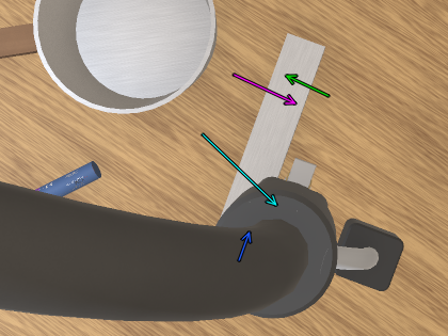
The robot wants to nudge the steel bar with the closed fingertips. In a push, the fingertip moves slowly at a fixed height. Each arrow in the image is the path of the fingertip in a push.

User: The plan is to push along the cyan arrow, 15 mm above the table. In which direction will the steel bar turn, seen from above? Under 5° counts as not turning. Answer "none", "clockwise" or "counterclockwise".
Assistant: counterclockwise
